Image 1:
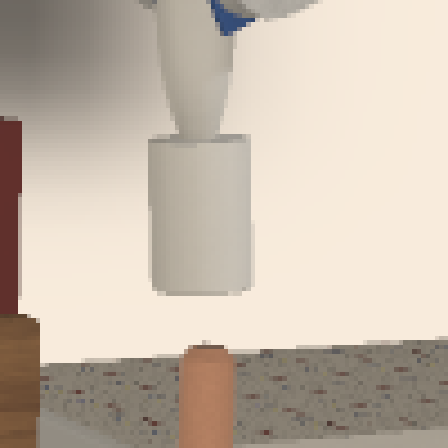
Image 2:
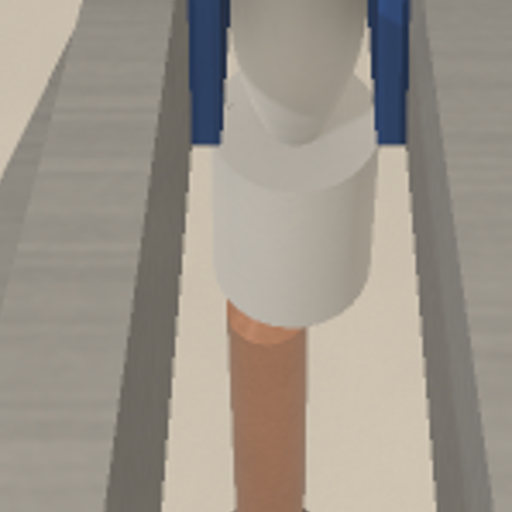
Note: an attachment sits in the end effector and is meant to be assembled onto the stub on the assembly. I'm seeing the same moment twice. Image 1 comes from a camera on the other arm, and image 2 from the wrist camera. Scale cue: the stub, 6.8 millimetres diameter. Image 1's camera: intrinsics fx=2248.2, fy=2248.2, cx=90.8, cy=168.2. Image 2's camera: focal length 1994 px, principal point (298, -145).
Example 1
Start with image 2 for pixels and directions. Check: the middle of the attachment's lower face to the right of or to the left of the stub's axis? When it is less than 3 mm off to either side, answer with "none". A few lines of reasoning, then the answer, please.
Lower end at (292, 260), stub at (267, 299)
Gap along the axis ≈ 7.0 mm
Pushed straight on, it lands at (291, 303)
Its miss has a component of 24.4 px right
Scale that way ≈ 12.09 px/mm
Offset = 24.4 / 12.09 = 2.0 mm
Final answer: none

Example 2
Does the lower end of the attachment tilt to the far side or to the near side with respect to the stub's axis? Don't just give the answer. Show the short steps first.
If it were straight, the attachment would be seen about 29° from end-on
It's seen about 33° from end-on
Its rear end leans 33 - 29 = 4° to the far side, so its lower end points to the near side
Final answer: Near side

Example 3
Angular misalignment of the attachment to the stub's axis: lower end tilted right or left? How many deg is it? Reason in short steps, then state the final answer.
Lower end at (292, 260)
20 mm back along its center line: (295, 108)
If it were straight, that would be at (292, 122)
The difference has a component of 3.0 px right
At about 13.76 px/mm, that's 3.0 / 13.76 = 0.2 mm
Its rear end leans asin(0.2 / 20) = 1° that way, so its lower end points left
Final answer: Left, 1°

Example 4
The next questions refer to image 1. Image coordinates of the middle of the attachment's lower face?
(202, 288)

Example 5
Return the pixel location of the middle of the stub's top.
(208, 346)

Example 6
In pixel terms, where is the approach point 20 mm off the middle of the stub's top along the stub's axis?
(213, 184)

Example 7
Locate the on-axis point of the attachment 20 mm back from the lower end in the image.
(198, 126)

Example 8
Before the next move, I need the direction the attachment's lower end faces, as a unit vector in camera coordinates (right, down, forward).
[0.03, 0.99, 0.12]

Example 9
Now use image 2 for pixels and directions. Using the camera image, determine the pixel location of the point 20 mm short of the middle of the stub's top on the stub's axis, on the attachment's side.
(265, 170)

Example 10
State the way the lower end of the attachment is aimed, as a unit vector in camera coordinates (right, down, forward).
[-0.02, 0.70, 0.71]

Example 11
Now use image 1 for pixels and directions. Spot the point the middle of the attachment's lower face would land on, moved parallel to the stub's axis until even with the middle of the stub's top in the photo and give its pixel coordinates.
(200, 343)
